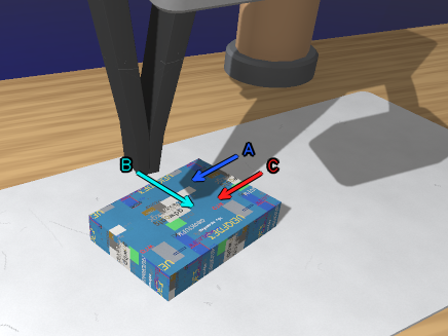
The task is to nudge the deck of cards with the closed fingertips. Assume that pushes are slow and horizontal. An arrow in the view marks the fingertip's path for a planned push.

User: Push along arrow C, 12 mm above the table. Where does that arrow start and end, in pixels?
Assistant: From [260, 173] to [220, 197]

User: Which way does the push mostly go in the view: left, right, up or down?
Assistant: left

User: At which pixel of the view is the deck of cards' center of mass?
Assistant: [185, 220]

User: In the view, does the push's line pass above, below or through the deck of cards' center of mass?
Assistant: Through it

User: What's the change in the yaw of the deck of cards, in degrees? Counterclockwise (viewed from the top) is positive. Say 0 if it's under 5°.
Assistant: 0
